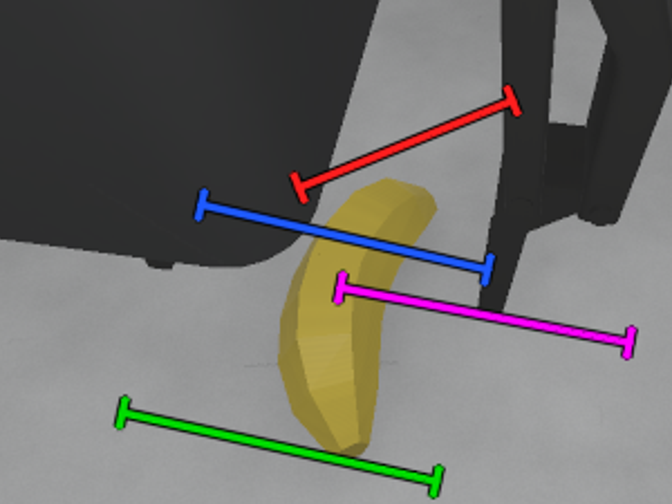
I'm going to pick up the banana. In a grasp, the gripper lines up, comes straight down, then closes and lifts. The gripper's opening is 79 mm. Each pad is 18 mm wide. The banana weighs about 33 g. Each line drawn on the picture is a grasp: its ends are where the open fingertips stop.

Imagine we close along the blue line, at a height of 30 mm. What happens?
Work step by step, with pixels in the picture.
Open fingertips: (201, 204) and (487, 269)
Way in: clear.
Between the pads: nothing. They close 6 mm short of it.
Answer: The fingers miss it, and close on air.
